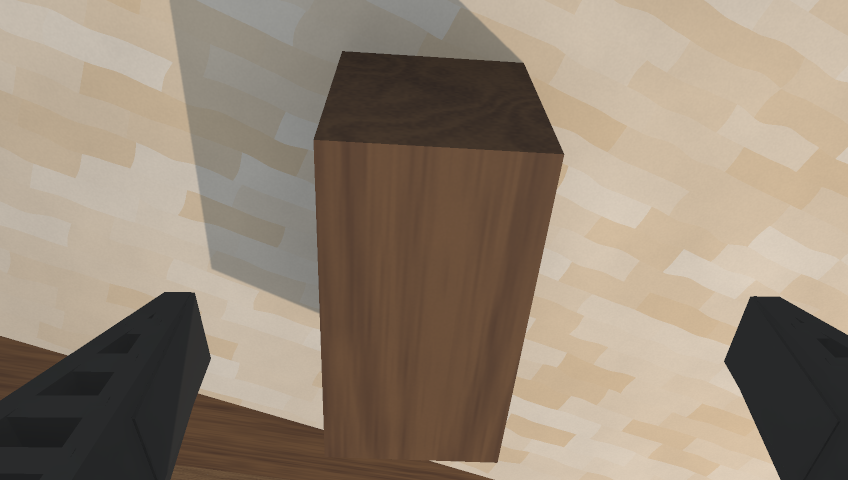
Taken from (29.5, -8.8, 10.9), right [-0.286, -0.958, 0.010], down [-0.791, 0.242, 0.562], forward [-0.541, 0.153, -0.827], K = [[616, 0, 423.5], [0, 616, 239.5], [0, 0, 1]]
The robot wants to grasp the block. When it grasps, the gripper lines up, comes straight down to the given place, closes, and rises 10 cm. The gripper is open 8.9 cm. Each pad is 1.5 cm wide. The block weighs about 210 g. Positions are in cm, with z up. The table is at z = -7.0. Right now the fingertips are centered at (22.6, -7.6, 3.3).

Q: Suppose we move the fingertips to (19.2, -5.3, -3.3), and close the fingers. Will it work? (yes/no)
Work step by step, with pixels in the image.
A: Open fingertips: (250, 273) and (557, 276)
Their height above the table: 3.7 cm
Way in: clear.
The fingers overlap it by 2.3 cm from their tips.
Width at the pads: 5.3 cm
Once gripped, the pads press on it head-on.
Weight: about 210 g
Center of mass: (422, 263), 0.2 cm horizontally from the middle of where it's gripped
The pads can hold that.
Answer: yes

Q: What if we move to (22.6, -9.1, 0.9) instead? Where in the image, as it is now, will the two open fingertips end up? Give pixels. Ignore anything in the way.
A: (307, 225) and (760, 229)

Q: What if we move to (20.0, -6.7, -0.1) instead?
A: (260, 318) and (635, 321)

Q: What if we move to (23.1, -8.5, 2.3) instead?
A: (250, 254) and (763, 258)

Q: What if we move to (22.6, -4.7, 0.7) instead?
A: (112, 274) and (540, 277)

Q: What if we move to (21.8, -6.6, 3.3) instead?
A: (172, 371) and (677, 373)

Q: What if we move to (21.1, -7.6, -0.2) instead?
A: (278, 269) and (672, 272)
